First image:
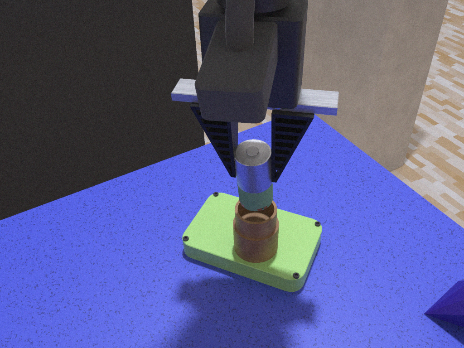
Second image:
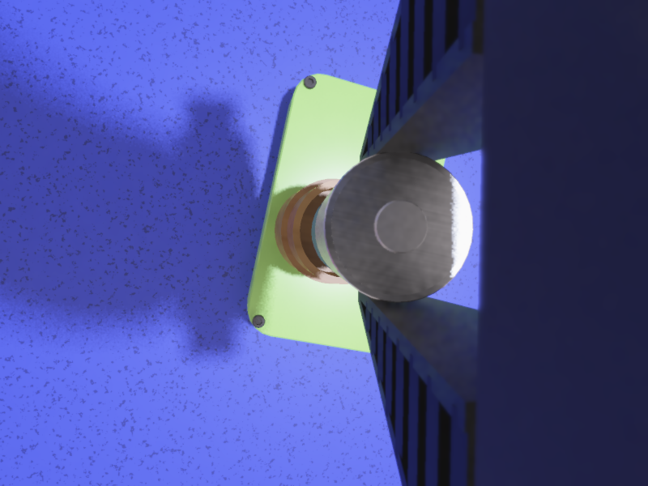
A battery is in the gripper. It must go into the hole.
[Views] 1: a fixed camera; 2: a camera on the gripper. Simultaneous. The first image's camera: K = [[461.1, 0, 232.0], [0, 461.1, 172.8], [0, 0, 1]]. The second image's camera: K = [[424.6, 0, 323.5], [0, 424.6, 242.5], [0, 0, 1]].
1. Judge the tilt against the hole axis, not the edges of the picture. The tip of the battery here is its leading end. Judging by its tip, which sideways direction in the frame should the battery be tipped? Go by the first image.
Left
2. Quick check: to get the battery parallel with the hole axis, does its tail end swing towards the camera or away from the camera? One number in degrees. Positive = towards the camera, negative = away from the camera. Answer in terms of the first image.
-7
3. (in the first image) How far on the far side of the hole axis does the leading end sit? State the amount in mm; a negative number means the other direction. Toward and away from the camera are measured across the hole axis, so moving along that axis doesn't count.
1
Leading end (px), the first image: (256, 198)
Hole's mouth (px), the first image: (255, 208)
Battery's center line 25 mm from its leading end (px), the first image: (254, 176)
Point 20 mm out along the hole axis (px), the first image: (255, 189)
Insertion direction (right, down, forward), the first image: [0.03, 0.75, 0.66]
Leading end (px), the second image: (356, 232)
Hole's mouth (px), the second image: (345, 231)
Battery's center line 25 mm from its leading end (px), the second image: (372, 230)
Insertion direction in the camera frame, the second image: [-0.19, -0.03, 0.98]
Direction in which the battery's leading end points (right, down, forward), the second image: [-0.07, -0.01, 1.00]
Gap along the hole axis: 11 mm
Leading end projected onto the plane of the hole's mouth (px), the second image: (347, 231)
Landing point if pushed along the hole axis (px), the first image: (256, 208)
